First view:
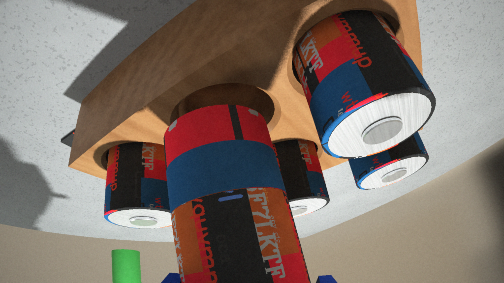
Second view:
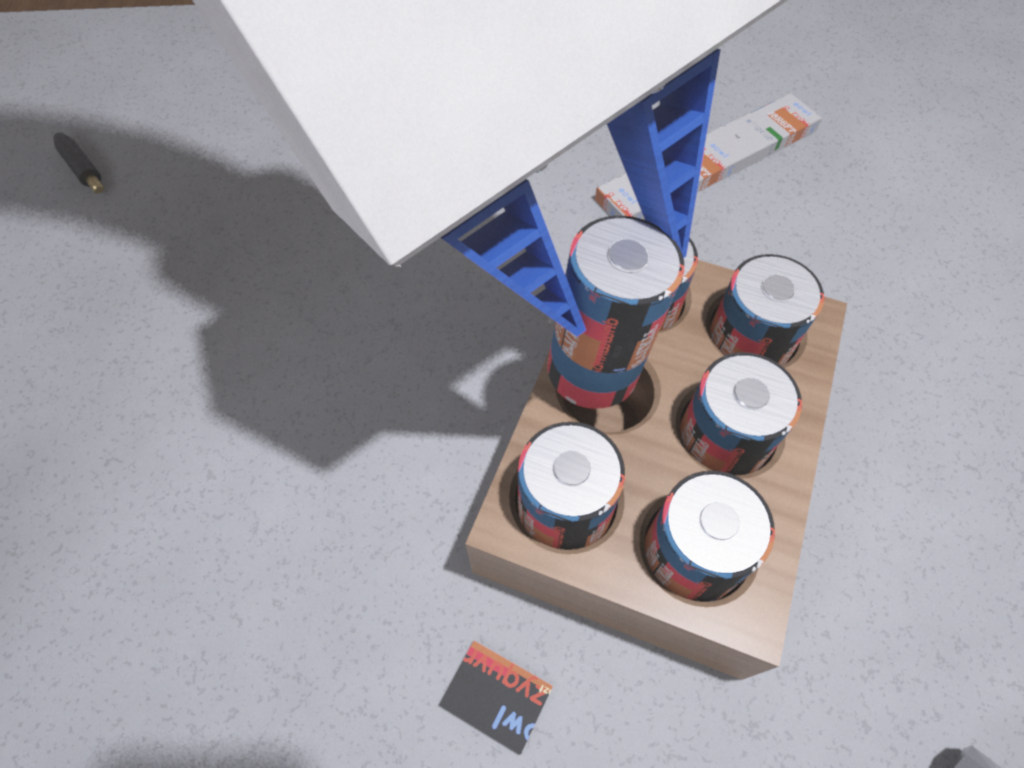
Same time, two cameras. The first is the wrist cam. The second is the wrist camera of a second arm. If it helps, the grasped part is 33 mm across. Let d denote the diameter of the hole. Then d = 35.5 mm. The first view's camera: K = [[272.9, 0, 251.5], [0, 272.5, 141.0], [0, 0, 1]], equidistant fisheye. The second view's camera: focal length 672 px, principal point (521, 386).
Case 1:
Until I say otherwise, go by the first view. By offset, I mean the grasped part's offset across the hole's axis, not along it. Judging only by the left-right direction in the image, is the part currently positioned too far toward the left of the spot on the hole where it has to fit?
Yes
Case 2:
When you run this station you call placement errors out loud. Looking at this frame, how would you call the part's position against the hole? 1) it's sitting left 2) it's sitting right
1
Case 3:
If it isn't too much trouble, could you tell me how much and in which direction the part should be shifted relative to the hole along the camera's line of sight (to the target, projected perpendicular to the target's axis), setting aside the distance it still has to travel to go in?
5.6 mm away from the camera
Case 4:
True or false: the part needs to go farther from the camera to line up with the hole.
True
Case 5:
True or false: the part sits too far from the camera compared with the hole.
False
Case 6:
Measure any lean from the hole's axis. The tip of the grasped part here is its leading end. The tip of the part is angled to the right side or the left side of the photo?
It is angled to the left side.
